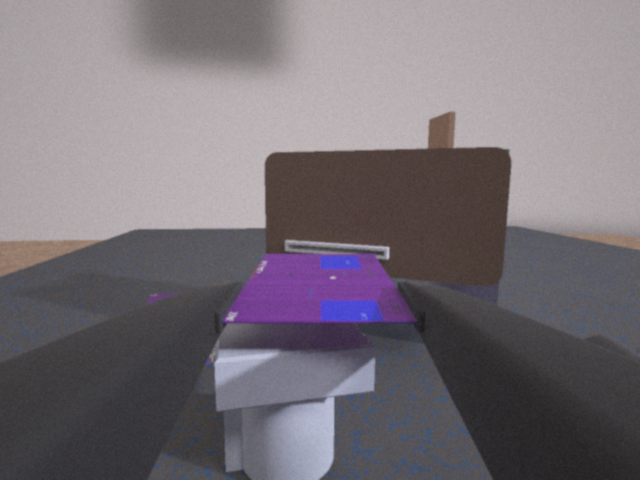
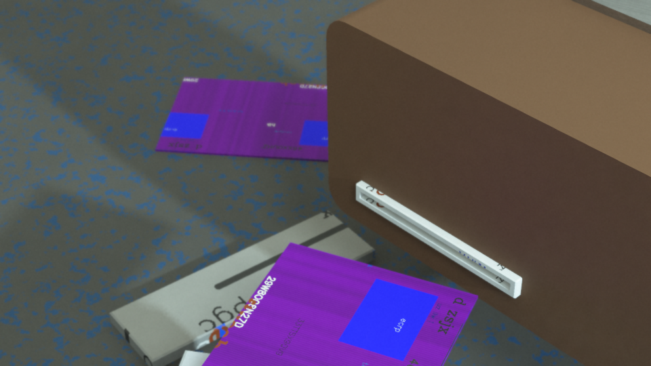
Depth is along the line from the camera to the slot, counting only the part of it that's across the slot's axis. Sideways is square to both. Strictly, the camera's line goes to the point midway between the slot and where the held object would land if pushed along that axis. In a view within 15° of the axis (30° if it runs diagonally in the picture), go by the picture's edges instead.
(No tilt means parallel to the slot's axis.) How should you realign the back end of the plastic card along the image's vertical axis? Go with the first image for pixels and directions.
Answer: Tilt it up
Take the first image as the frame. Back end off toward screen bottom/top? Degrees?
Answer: Toward screen bottom, 11°
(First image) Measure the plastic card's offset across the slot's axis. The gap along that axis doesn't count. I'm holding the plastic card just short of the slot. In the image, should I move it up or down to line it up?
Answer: down
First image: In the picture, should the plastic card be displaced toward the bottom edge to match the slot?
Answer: Yes
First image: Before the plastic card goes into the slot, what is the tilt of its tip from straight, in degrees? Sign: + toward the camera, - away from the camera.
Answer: -19°
